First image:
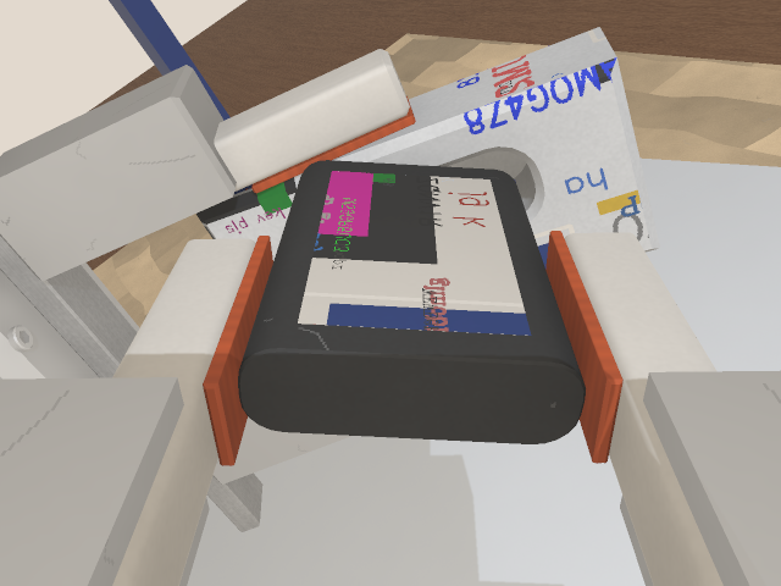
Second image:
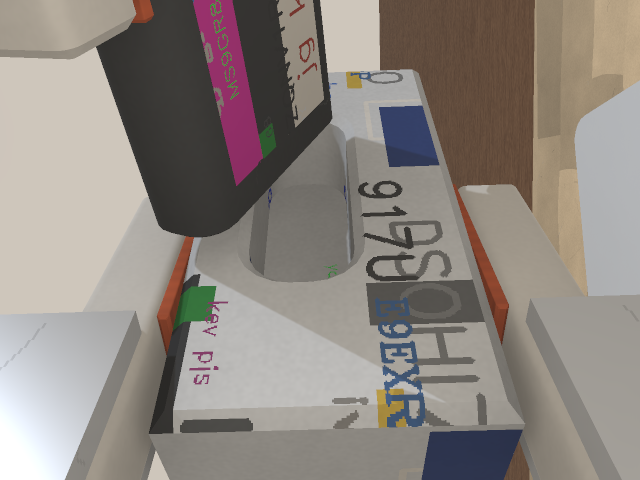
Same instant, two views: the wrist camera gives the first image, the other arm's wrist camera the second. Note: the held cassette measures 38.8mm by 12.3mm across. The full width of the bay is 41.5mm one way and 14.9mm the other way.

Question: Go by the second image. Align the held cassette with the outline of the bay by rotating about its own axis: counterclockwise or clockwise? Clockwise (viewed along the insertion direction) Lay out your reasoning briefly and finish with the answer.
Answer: Across its leading end, its midline runs from (221, 157) to (289, 167)
Matched to the bay, that would run from (215, 166) to (294, 158)
So it's rolled about 26° clockwise
=> Counterclockwise
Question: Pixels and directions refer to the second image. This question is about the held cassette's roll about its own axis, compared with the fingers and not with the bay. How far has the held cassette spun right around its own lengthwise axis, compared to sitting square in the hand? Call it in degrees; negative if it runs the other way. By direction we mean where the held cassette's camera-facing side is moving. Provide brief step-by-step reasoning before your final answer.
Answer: Across its leading end, its midline runs from (221, 157) to (289, 167)
Square in the fingers, that would run from (220, 159) to (291, 166)
So it's rolled about 5° left
=> -5
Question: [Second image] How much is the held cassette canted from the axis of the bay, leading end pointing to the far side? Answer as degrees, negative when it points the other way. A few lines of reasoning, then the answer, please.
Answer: If it were straight, the held cassette would be seen about 56° from end-on
It's seen about 61° from end-on
Its back end leans 61 - 56 = 5° to the far side, so its leading end points to the near side
=> -5
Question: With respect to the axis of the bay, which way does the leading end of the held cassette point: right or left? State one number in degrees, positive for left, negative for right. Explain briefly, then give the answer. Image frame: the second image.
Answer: Leading end at (254, 162)
20 mm back along its center line: (227, 30)
If it were straight, that would be at (237, 34)
The difference has a component of 10.0 px left
At about 7.67 px/mm, that's 10.0 / 7.67 = 1.3 mm
Its back end leans asin(1.3 / 20) = 4° that way, so its leading end points right
=> -4
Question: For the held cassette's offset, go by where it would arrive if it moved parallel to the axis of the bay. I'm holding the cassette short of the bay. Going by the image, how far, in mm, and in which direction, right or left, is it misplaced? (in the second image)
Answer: 7.1 mm, left
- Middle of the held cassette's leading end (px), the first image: (408, 196)
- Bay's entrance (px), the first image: (425, 215)
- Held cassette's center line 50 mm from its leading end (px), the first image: (411, 374)
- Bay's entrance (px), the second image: (302, 180)
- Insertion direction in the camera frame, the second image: [0.04, 0.74, 0.67]
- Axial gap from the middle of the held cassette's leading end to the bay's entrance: 4.0 mm
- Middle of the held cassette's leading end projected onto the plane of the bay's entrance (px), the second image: (257, 183)
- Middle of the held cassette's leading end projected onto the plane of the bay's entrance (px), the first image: (409, 185)
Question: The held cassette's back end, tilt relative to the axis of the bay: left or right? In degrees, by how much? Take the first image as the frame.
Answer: Right, 2°
